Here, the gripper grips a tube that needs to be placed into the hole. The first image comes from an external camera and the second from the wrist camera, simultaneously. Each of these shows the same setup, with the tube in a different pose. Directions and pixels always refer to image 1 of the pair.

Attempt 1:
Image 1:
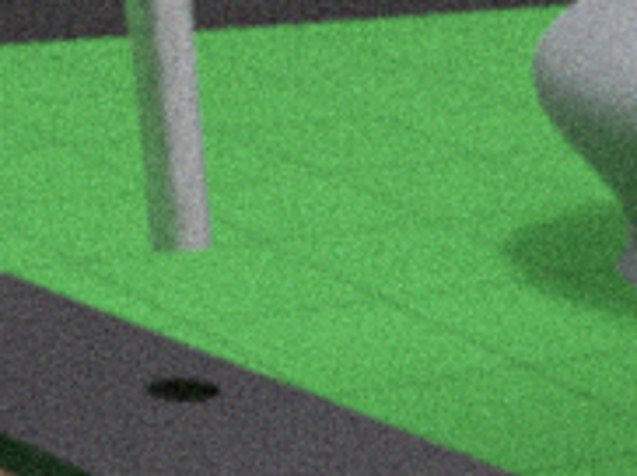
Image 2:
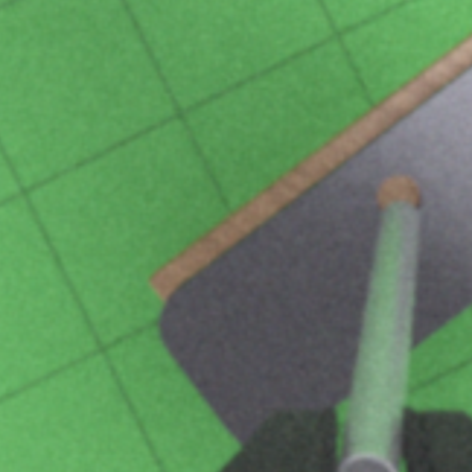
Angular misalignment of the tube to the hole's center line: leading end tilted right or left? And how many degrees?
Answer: Right, 8 deg

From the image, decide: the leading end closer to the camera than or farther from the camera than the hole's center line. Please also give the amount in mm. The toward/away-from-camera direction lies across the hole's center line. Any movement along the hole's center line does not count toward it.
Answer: Farther, 1 mm
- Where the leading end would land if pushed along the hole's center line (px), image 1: (174, 387)

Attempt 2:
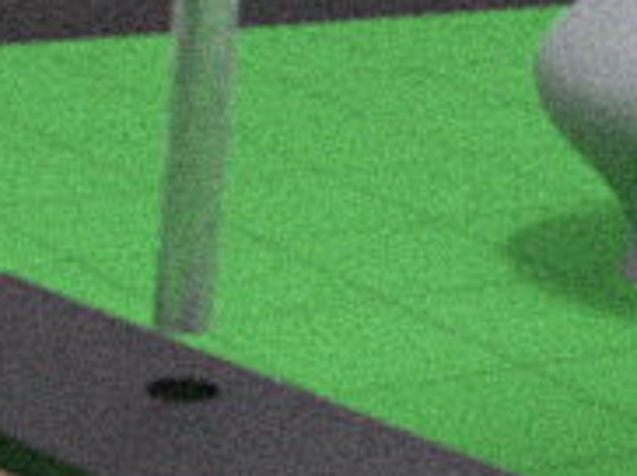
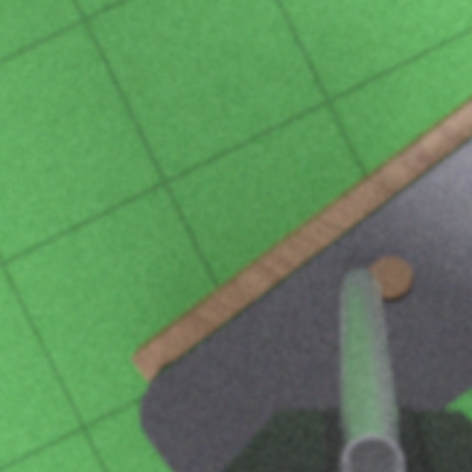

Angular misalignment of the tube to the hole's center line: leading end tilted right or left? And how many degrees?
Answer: Left, 2 deg

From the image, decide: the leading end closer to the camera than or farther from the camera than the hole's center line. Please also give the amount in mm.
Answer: Farther, 7 mm
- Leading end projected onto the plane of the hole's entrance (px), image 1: (179, 373)

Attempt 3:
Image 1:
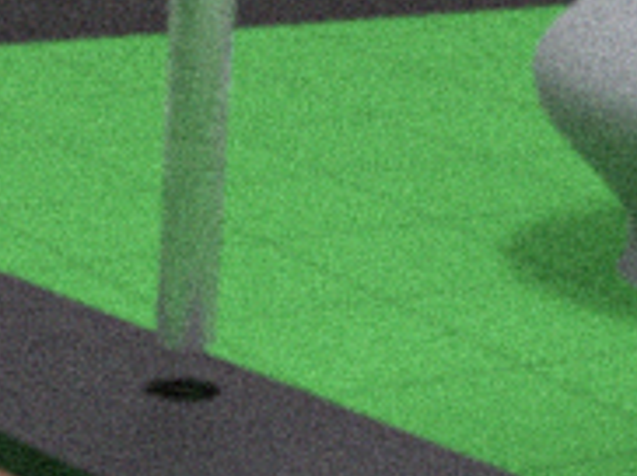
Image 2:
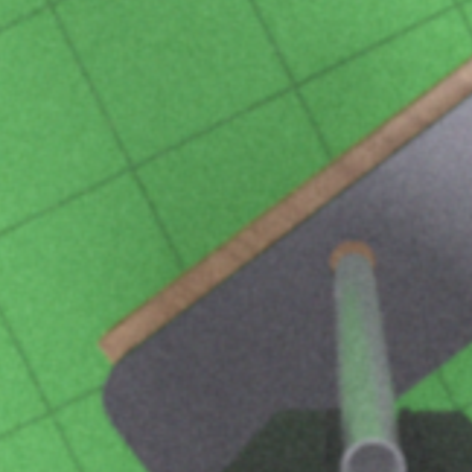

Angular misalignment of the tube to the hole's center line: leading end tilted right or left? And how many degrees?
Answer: 0 deg

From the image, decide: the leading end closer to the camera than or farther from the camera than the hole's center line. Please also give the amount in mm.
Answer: 0 mm
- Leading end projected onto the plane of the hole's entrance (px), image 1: (183, 390)
